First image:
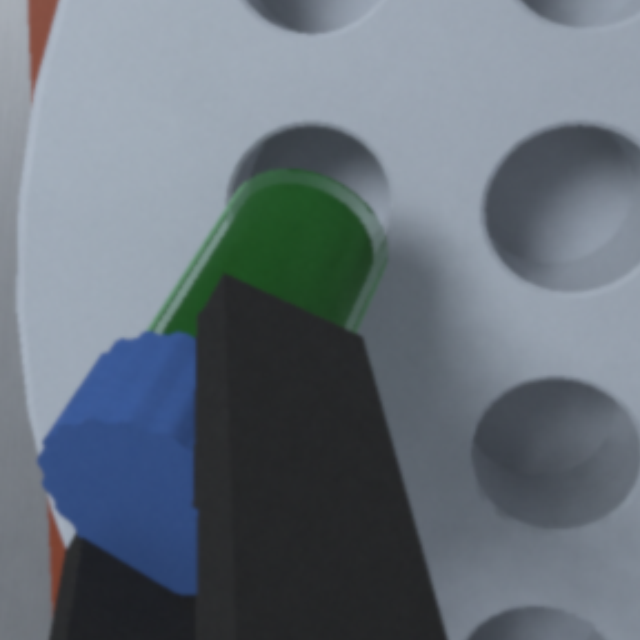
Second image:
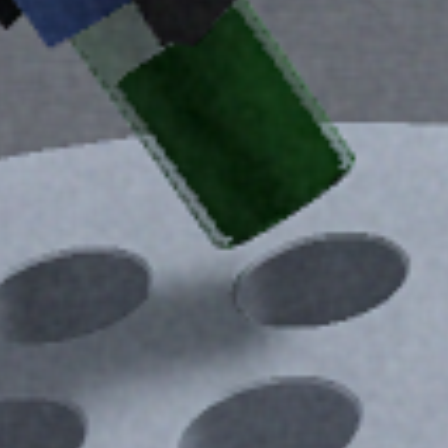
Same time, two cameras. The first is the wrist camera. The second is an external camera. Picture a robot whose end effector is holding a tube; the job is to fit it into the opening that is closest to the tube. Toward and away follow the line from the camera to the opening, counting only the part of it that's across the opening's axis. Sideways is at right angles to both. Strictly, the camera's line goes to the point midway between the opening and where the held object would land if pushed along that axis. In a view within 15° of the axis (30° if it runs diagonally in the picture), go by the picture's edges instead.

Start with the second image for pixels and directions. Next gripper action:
Swing the tube's back end 22 deg right and 24 deg towards the camera, pivoting on its leading end. Move the tube 2 mm right. Then push it straight in.
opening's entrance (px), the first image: (309, 206)
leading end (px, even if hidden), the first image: (307, 234)
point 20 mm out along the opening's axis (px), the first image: (296, 228)
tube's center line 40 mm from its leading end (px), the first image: (189, 450)
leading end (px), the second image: (289, 207)
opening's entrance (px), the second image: (321, 278)
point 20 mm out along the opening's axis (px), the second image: (295, 159)
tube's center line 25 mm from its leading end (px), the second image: (186, 59)
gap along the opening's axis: 13 mm
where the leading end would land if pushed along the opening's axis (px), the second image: (306, 282)
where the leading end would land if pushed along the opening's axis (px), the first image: (314, 220)

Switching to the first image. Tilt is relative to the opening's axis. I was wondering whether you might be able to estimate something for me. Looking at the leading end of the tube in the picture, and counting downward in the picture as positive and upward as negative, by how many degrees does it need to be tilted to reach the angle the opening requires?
+28°
